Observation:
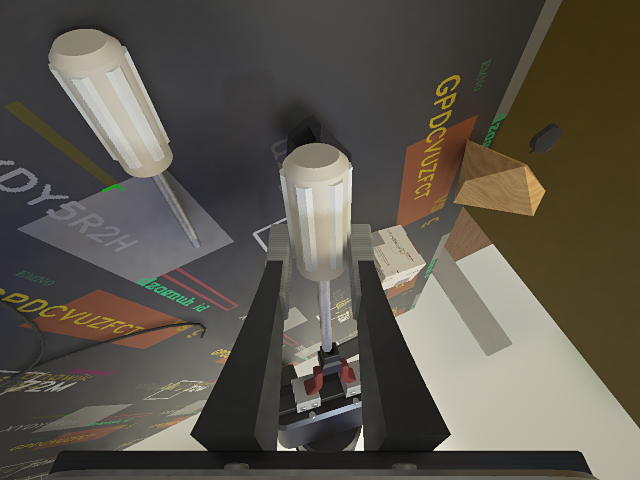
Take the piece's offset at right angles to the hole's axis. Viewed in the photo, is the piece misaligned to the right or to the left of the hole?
Left
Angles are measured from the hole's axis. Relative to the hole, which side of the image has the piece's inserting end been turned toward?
Right
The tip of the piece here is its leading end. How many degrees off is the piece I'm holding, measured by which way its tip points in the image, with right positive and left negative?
3°
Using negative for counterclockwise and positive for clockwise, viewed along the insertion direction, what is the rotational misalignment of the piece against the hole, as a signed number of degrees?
+16°
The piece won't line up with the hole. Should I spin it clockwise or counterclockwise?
Spin it 16° counterclockwise.
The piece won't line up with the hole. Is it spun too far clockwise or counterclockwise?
It's spun 16° too far clockwise.
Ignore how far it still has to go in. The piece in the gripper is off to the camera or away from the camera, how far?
To the camera, 2 mm.
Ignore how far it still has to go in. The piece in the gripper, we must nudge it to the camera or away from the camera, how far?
Away from the camera, 2 mm.
